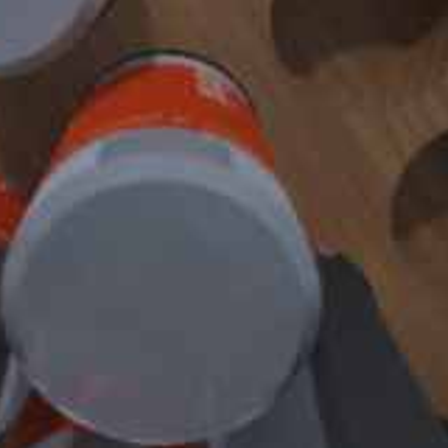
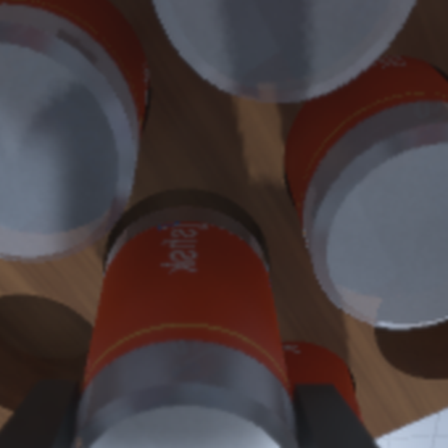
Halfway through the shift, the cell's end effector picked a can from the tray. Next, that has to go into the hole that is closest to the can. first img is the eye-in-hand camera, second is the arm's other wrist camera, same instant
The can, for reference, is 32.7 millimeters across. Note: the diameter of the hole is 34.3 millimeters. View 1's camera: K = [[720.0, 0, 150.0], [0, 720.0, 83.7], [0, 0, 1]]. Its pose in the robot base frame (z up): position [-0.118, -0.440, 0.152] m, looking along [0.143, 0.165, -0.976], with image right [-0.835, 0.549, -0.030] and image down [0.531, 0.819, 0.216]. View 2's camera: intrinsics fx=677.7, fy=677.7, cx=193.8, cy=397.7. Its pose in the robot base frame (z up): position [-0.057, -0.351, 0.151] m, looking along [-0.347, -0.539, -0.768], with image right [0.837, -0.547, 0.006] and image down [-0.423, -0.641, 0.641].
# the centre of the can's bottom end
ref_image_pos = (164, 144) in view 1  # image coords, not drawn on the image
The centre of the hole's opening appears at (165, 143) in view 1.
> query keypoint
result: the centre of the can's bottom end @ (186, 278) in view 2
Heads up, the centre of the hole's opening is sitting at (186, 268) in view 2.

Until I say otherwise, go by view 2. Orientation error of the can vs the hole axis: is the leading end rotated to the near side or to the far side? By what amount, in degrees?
0 degrees

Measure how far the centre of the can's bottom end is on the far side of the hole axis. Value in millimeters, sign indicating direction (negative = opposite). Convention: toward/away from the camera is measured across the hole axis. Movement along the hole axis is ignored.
0.7

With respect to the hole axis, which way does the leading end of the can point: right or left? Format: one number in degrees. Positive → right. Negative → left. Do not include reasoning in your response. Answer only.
0
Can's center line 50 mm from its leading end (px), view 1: (160, 282)
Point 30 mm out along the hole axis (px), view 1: (163, 207)
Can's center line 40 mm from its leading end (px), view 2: (185, 405)
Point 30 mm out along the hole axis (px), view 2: (185, 355)
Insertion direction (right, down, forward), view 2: [-0.01, -0.64, 0.77]
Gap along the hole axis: 2.5 mm
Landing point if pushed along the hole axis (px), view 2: (186, 271)
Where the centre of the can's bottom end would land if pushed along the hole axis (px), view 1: (165, 139)
